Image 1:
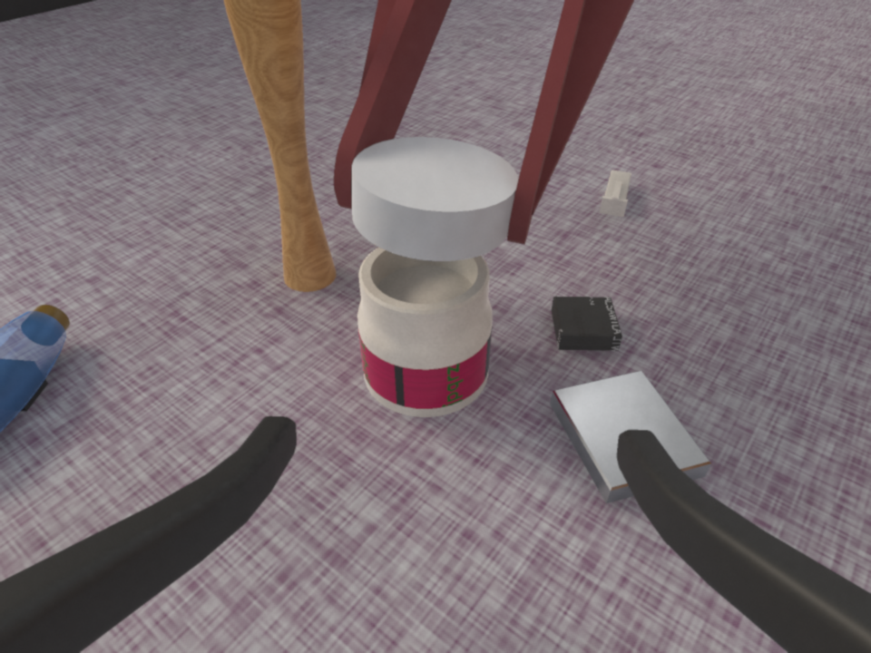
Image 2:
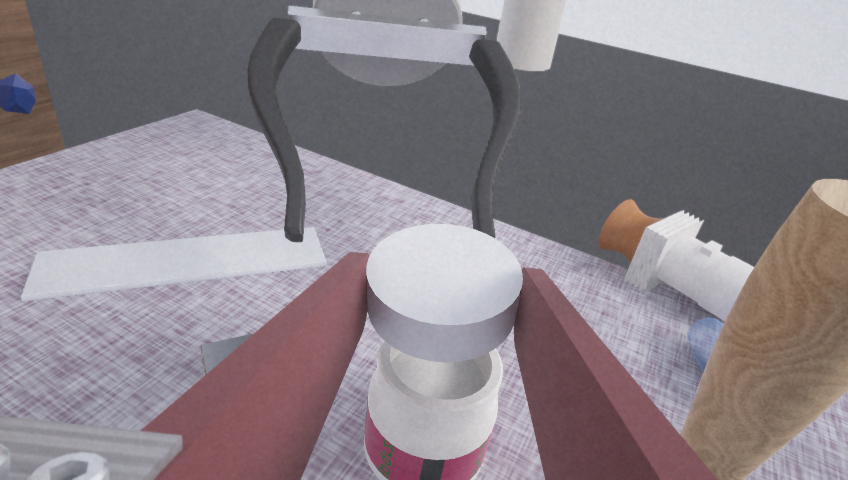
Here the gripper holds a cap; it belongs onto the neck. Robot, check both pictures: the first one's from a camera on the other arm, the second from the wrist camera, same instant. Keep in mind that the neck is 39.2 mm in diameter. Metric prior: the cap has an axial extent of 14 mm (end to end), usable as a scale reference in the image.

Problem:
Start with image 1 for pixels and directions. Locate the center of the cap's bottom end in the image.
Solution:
(431, 218)
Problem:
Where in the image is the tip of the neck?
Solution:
(424, 269)
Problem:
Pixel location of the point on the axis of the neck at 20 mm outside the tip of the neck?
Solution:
(423, 211)
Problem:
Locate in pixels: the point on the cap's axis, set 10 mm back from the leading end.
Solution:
(434, 184)
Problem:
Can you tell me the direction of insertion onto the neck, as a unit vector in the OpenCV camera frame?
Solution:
[0.00, 0.75, 0.67]
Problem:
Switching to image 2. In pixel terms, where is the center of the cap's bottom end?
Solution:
(441, 305)
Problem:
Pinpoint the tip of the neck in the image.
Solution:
(441, 357)
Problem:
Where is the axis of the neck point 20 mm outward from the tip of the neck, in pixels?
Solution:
(451, 309)
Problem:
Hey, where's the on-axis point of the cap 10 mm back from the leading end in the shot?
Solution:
(443, 279)
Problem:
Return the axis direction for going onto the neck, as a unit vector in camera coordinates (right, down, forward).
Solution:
[-0.12, 0.83, 0.55]
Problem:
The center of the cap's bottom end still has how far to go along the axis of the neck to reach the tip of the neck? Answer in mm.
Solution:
19.5 mm
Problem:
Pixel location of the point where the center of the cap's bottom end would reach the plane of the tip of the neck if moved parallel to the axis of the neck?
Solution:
(432, 352)
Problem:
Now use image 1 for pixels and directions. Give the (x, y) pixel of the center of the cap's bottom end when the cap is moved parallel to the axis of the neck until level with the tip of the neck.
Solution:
(431, 274)
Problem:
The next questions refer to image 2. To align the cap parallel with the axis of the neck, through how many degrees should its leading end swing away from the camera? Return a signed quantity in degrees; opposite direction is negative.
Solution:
-4
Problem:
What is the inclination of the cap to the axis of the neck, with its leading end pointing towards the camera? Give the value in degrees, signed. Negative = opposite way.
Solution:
-4
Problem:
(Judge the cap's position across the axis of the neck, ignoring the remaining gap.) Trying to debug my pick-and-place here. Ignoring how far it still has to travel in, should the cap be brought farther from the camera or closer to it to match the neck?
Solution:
Closer
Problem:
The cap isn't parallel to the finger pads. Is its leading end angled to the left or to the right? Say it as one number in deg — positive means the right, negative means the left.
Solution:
0
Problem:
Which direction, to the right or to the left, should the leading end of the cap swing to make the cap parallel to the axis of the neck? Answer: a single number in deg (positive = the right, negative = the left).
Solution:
-4
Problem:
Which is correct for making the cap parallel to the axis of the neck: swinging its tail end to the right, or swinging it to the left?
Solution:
right
